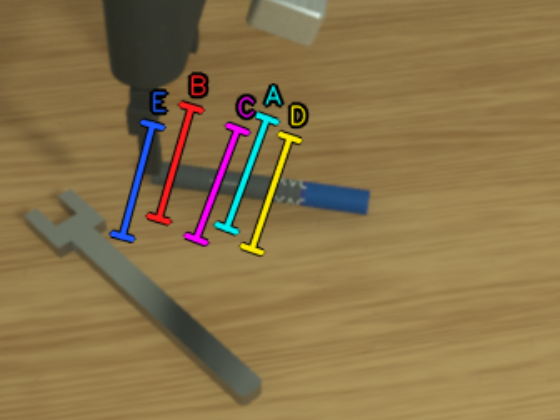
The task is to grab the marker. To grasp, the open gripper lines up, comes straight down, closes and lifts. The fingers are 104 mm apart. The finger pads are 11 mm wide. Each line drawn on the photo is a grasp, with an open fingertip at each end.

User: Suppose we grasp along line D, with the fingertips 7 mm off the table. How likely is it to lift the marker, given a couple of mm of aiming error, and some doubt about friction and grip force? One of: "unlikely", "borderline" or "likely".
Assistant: likely
